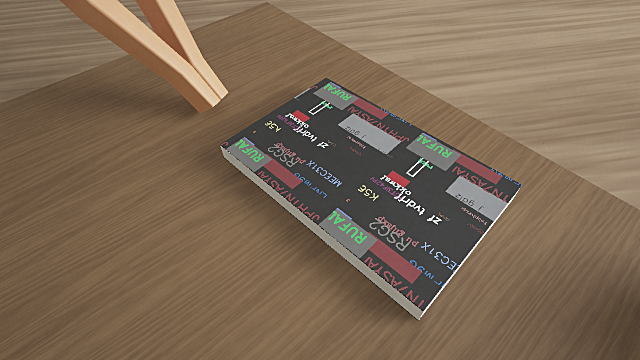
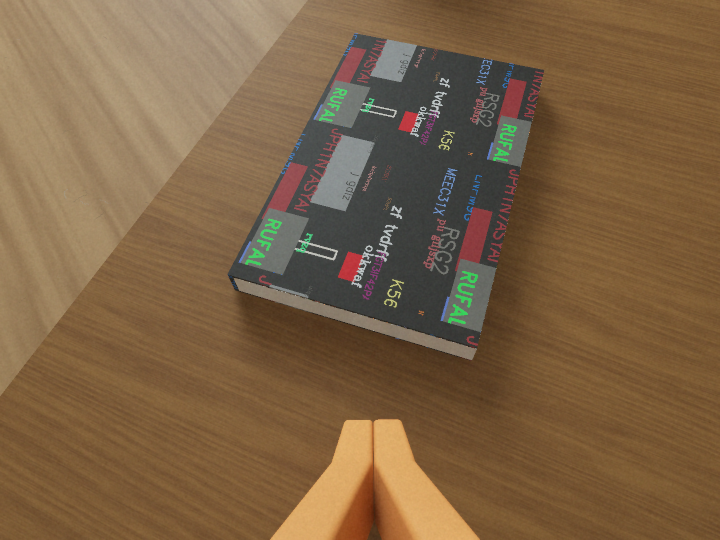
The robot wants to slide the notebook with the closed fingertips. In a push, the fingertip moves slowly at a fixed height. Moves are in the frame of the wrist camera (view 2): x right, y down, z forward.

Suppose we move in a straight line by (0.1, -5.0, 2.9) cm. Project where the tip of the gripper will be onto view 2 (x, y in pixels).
(374, 281)

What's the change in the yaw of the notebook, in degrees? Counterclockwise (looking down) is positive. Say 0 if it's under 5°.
0
